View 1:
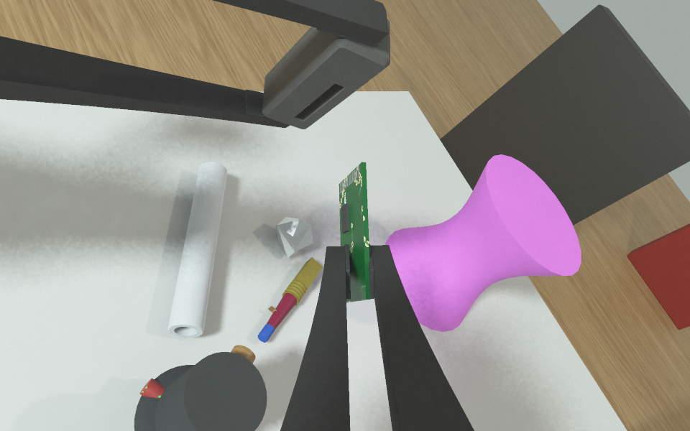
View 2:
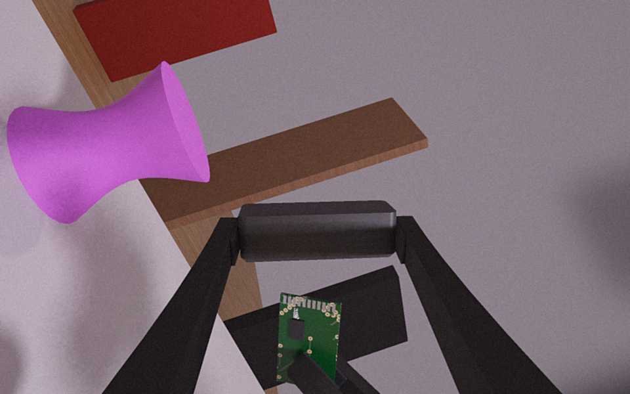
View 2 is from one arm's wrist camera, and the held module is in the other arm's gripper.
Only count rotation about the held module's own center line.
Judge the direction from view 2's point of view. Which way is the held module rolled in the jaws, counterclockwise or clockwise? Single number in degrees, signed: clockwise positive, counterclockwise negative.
-17
